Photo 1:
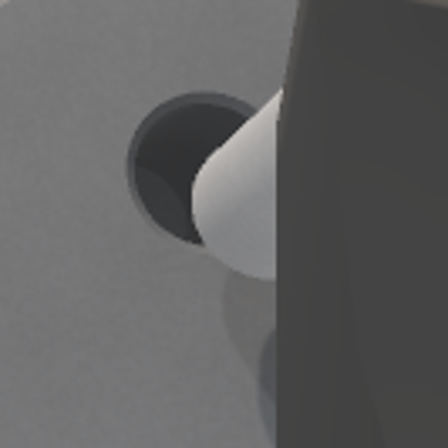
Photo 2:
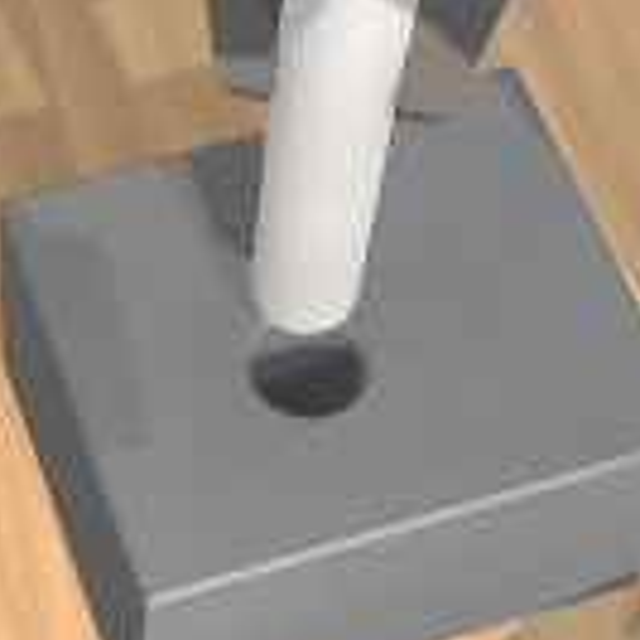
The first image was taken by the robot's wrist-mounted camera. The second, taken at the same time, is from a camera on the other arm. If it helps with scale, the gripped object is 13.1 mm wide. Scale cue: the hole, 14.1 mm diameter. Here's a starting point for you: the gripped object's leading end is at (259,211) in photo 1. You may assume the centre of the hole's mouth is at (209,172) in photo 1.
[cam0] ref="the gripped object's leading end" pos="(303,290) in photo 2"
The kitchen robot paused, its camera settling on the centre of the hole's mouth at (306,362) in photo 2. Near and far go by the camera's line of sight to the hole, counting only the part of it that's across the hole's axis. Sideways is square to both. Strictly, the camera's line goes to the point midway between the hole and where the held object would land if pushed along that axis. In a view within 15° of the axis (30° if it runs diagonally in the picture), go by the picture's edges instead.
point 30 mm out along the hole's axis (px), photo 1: (309,111)
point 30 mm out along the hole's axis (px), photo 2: (332,231)
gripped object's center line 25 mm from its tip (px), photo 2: (319,190)
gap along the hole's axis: 8.5 mm
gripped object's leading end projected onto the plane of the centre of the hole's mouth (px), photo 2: (297,325)
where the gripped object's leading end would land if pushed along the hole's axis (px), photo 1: (233,224)
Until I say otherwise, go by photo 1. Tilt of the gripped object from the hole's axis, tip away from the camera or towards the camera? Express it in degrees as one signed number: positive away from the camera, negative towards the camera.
-3.0
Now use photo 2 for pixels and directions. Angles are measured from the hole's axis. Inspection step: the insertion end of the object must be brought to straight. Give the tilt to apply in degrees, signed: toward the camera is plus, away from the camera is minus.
5.0°
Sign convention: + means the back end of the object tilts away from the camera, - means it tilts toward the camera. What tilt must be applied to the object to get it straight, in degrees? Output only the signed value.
+5.0
